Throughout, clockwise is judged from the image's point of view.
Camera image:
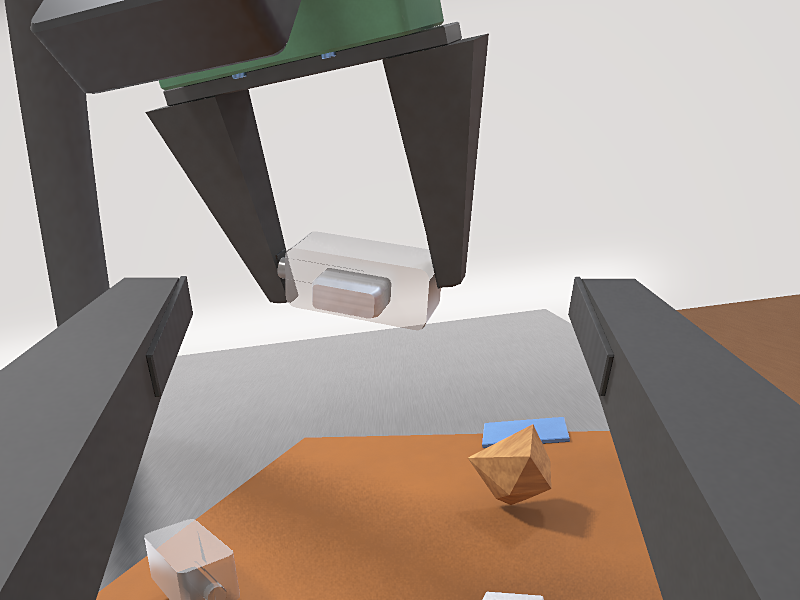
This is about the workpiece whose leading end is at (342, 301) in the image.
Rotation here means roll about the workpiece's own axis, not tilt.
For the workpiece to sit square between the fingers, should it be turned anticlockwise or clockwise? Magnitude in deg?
Anticlockwise, 16 degrees
